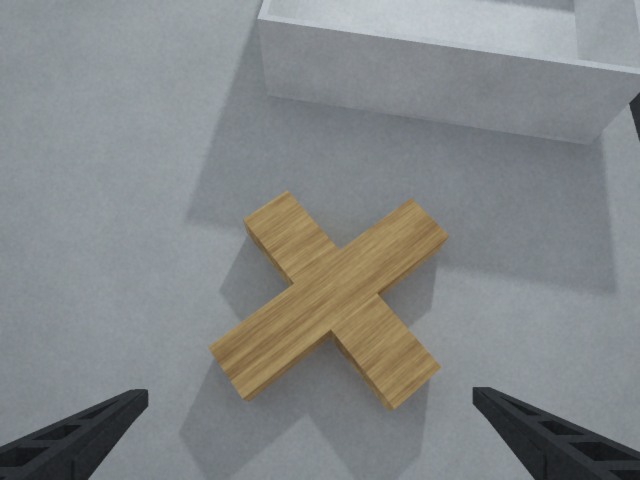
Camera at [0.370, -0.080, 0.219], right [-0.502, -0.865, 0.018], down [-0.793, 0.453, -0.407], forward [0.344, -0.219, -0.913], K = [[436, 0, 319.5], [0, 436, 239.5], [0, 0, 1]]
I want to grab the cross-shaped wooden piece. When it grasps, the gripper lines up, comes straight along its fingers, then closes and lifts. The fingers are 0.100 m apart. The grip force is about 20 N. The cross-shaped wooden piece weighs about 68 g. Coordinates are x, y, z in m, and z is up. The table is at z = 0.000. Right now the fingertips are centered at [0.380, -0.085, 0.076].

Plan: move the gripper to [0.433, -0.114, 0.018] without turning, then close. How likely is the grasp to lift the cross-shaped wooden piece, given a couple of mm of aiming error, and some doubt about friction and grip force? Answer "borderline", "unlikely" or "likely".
borderline

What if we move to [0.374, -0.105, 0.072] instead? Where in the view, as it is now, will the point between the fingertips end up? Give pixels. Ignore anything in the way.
[374, 380]

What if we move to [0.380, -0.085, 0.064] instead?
[311, 399]

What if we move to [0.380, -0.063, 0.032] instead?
[262, 435]
